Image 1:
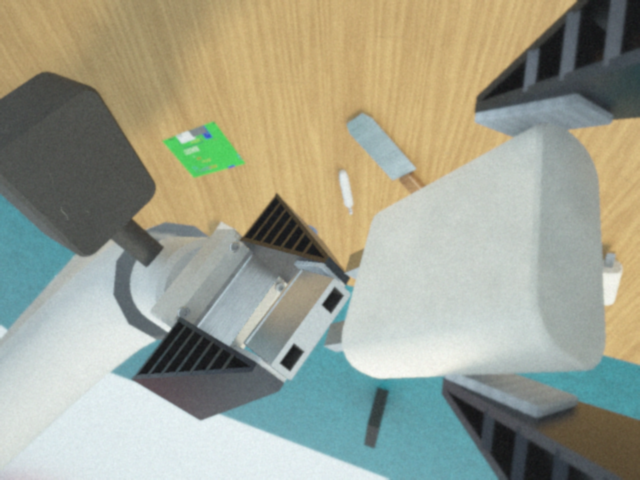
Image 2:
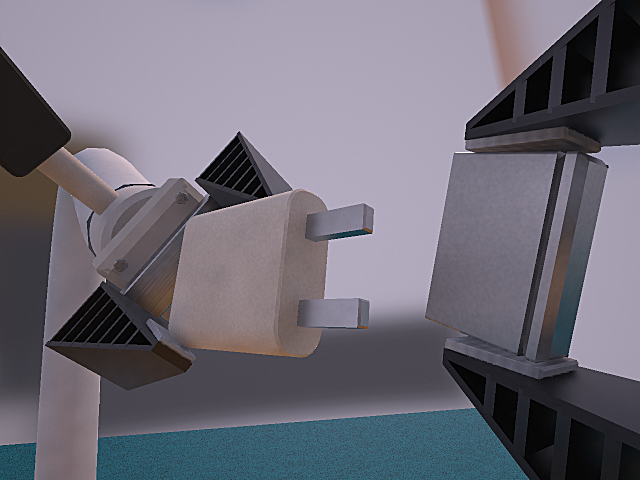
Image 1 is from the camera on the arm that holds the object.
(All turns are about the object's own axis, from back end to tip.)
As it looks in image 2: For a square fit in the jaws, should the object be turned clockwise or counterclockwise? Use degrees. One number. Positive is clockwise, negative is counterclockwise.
24
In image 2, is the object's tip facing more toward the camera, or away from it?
toward
